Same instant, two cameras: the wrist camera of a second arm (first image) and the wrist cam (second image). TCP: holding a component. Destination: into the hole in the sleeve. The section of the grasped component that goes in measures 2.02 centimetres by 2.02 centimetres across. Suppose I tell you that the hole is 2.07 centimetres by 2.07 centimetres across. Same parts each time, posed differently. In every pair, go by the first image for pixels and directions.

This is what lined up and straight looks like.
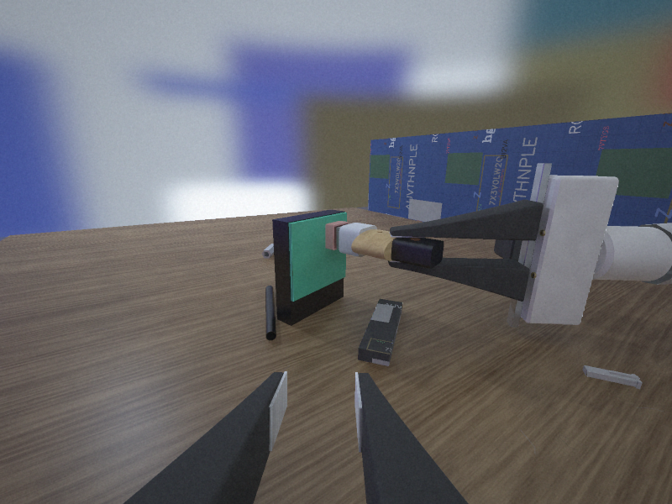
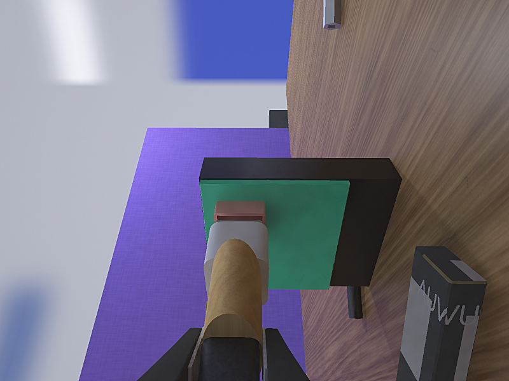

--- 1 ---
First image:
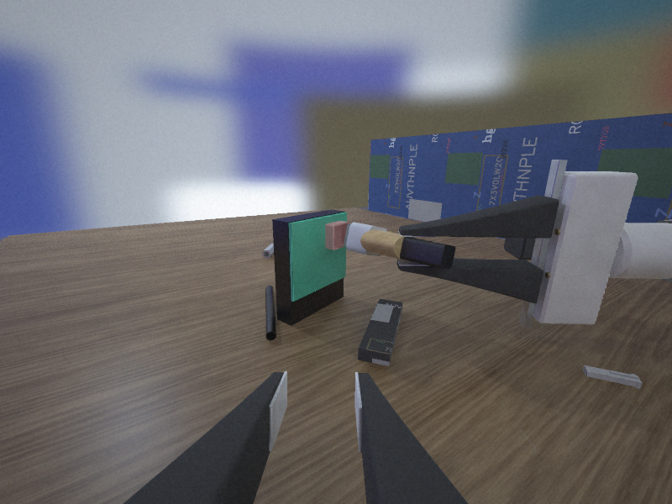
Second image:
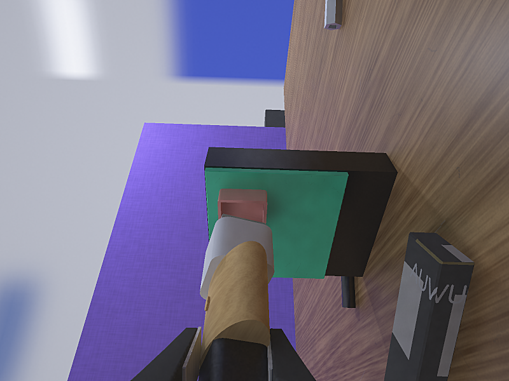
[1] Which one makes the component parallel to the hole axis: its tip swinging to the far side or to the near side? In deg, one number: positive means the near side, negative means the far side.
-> 2
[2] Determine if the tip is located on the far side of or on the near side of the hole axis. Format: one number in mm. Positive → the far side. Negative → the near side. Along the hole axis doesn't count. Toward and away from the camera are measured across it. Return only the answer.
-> 0.9
